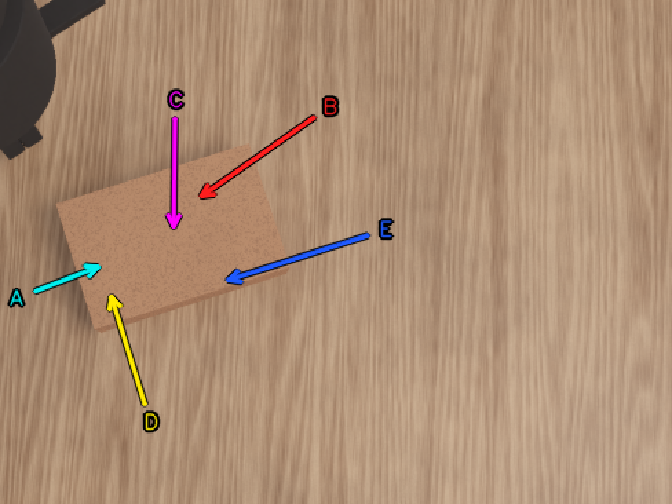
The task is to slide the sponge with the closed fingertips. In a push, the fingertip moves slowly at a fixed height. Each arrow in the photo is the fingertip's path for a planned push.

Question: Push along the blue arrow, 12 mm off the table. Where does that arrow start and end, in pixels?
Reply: From [367, 235] to [228, 279]

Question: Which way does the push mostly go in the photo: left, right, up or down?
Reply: left

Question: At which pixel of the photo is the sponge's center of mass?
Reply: [173, 239]

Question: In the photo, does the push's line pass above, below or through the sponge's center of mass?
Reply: Below it

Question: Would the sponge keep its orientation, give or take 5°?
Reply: No
